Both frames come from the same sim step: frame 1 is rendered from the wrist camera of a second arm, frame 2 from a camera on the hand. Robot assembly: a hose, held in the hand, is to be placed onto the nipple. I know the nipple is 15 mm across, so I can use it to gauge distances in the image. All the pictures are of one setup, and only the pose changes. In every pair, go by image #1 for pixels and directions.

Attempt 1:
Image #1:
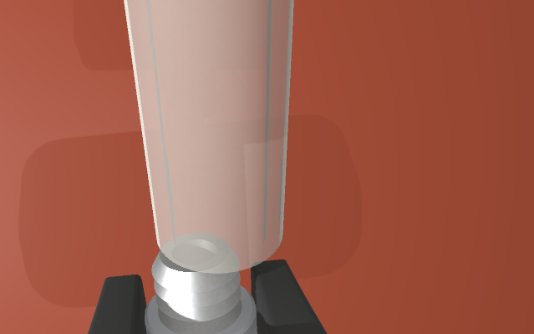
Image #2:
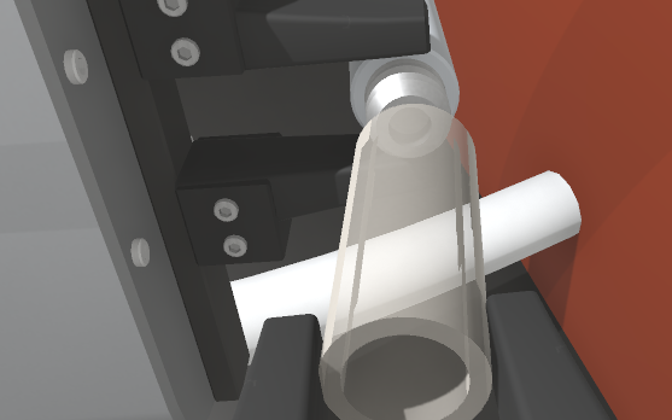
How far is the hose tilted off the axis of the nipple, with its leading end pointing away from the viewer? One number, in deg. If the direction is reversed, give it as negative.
5.8

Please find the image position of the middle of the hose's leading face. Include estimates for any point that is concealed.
(219, 232)

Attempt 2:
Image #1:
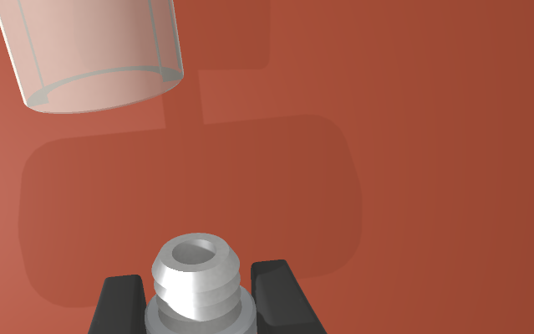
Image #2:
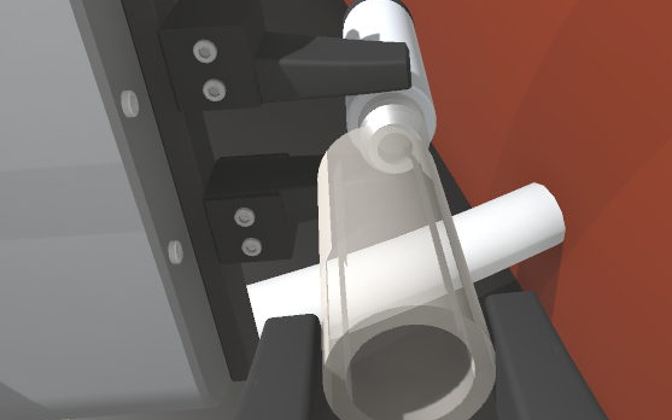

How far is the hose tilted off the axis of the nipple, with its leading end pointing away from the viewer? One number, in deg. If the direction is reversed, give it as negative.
-2.0

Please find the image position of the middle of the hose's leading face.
(105, 87)

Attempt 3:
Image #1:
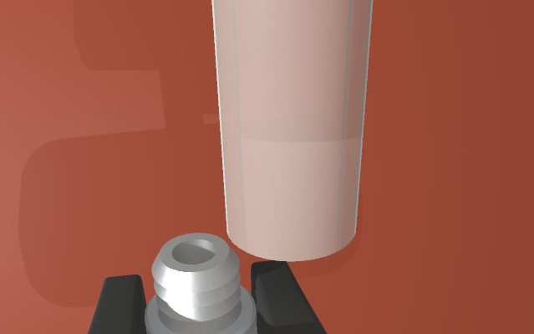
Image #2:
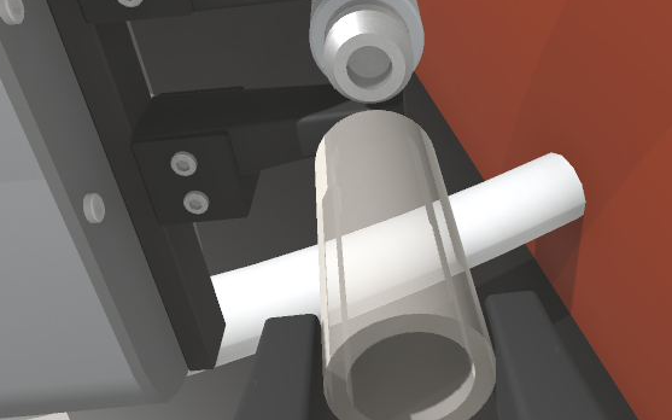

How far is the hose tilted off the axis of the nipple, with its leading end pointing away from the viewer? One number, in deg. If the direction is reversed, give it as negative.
-2.3

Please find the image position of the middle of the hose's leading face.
(290, 228)
